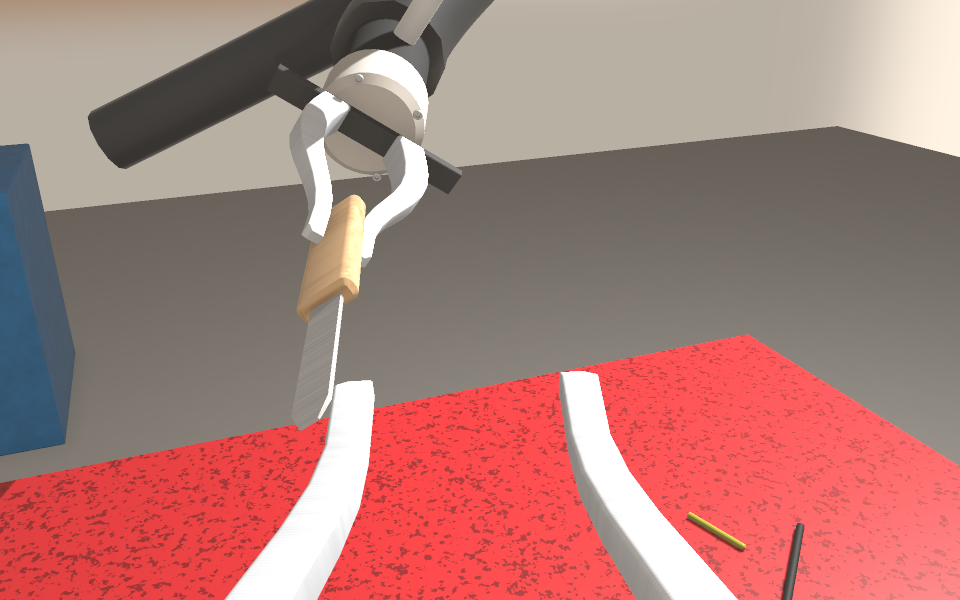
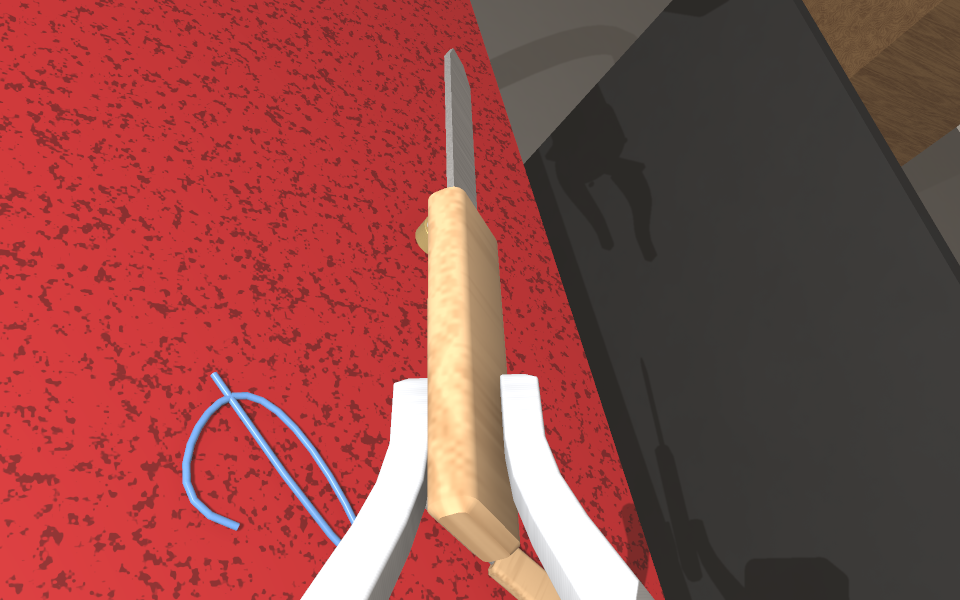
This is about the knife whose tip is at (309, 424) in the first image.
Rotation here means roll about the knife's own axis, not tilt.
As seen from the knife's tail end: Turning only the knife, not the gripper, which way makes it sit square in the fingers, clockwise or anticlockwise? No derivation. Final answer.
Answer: clockwise
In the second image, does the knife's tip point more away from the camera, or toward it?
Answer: away
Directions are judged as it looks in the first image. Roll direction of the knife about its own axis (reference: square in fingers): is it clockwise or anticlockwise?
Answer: clockwise
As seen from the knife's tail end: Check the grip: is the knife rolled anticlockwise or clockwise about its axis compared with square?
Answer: anticlockwise
